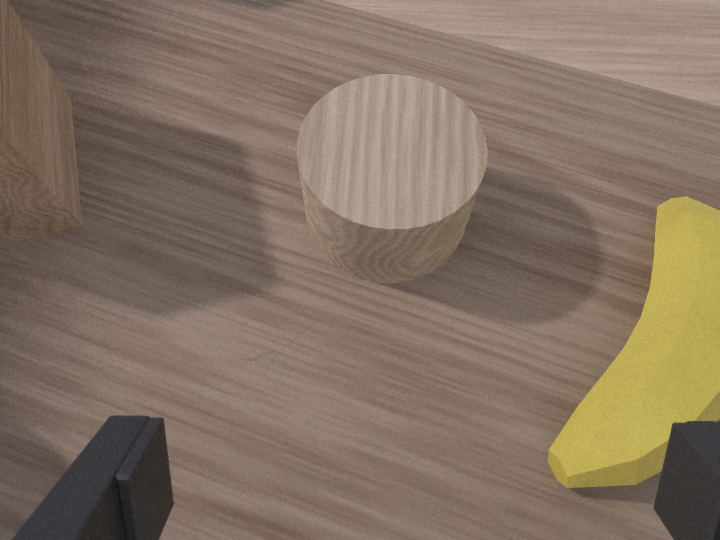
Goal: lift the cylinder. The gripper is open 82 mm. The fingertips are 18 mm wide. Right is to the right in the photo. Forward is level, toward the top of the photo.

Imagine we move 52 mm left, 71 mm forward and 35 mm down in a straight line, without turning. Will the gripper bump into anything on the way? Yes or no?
Yes
